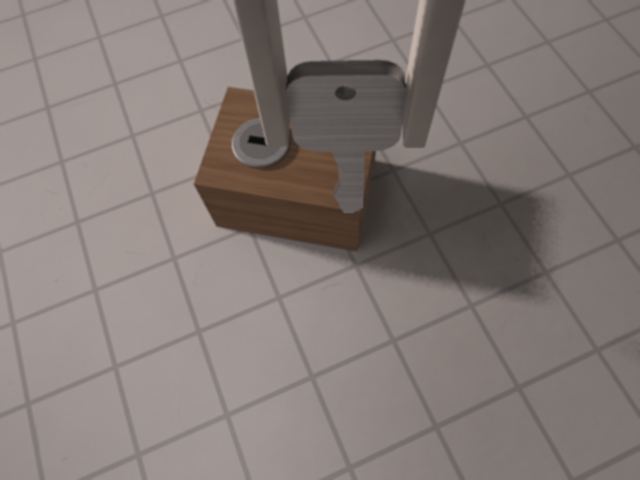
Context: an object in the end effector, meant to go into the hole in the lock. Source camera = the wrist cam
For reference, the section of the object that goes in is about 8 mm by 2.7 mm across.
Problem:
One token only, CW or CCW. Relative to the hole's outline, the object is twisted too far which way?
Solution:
CCW
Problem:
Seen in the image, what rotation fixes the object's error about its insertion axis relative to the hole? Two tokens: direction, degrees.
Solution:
clockwise 10
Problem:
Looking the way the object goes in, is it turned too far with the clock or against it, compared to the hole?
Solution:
Against it
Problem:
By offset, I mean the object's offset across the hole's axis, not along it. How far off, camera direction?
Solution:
35.5 mm too close to the camera.
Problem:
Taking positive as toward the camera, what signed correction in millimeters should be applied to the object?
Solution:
-35.5 mm
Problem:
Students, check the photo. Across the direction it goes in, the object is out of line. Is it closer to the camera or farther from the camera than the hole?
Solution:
Closer
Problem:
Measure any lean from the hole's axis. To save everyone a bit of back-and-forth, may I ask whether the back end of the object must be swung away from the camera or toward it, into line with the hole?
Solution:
Toward
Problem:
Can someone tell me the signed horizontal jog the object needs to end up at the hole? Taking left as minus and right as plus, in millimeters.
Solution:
-23.0 mm
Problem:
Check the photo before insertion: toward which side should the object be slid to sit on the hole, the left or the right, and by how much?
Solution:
The left, 23.0 mm
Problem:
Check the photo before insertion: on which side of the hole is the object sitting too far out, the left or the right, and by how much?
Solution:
The right, 23.0 mm
